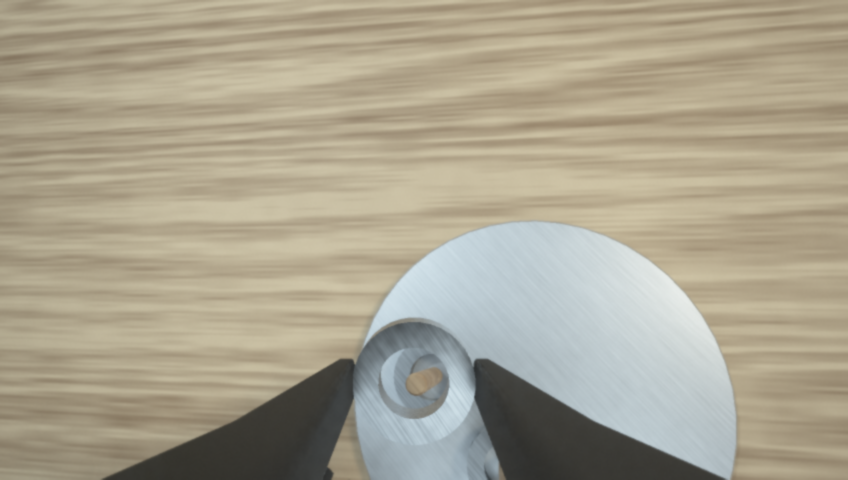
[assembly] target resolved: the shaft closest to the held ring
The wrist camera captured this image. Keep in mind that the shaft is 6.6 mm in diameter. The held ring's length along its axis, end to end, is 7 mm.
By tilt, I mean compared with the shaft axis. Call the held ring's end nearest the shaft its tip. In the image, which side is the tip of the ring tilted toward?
Left

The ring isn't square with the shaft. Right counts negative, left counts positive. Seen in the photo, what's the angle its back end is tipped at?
-8°

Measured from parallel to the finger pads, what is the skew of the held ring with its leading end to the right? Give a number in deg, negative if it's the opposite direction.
1

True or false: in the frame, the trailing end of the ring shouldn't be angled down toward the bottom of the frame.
True

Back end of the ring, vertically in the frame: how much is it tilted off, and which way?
12°, down

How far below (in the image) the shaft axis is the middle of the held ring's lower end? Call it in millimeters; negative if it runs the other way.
-4.0

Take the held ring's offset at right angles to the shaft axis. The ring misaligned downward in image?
No

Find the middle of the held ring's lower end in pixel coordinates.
(414, 374)

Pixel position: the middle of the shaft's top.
(416, 384)

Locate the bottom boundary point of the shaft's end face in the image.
(416, 394)

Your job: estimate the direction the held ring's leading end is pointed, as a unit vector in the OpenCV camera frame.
[0.02, 0.00, 1.00]

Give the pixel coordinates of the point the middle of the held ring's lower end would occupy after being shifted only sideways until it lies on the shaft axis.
(400, 391)

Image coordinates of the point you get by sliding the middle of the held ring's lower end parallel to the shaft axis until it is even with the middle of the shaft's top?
(427, 370)
